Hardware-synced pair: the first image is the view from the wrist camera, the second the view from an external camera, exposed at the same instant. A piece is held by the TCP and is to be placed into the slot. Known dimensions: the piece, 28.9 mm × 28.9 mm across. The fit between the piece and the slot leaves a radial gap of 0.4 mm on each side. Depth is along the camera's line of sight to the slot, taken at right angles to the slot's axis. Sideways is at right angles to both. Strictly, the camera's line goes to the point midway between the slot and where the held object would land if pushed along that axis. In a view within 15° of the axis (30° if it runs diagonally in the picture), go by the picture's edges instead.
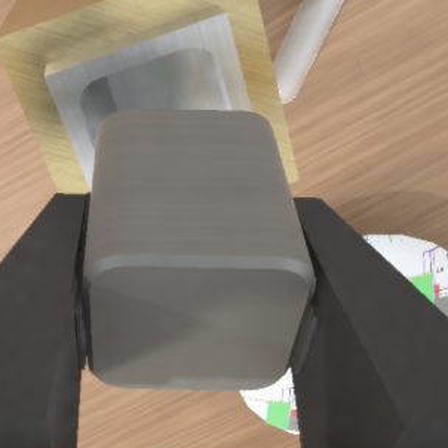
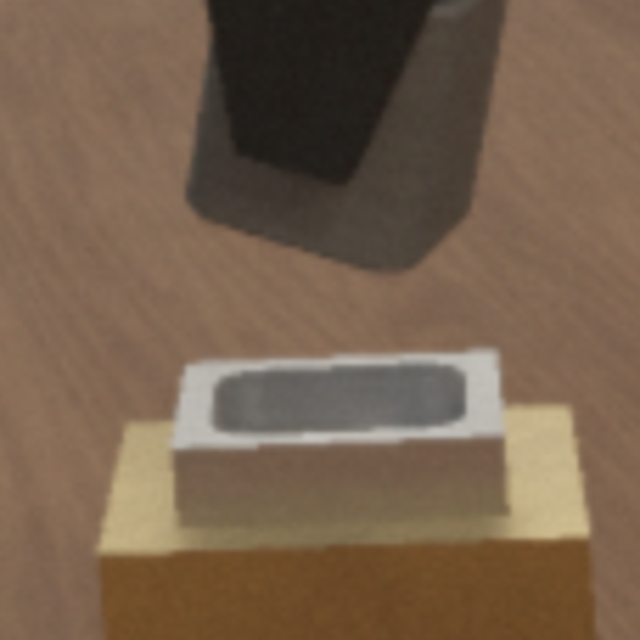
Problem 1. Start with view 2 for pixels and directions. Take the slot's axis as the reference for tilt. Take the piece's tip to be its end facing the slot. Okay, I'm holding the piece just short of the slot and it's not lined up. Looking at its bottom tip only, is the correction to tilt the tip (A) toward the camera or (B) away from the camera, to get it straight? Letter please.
A

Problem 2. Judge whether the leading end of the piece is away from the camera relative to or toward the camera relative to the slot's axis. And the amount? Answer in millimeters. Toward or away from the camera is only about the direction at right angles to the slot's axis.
away, 0.2 mm

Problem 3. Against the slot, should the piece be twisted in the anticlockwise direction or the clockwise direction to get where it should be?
anticlockwise

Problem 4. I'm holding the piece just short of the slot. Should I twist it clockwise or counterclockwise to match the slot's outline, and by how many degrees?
Counterclockwise, 18 degrees.

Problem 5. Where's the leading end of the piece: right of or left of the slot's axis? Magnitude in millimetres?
right, 0.3 mm

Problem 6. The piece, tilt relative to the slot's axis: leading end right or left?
left

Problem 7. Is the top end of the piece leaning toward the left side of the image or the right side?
Right side
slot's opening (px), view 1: (162, 129)
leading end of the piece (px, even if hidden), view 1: (181, 175)
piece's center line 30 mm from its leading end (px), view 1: (192, 318)
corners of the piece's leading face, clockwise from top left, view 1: (102, 109), (271, 112), (248, 231), (105, 228)
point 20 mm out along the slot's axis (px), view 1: (177, 169)
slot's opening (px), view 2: (338, 398)
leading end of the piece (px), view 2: (327, 209)
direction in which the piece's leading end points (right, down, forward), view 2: [-0.12, 0.96, 0.25]
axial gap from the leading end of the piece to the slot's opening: 22.4 mm
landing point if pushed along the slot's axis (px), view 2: (341, 397)
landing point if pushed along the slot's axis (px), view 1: (163, 130)

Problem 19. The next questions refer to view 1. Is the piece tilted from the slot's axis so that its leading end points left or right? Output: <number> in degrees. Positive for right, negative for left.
11

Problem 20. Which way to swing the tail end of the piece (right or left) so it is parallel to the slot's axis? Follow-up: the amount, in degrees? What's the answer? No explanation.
right, 11 degrees
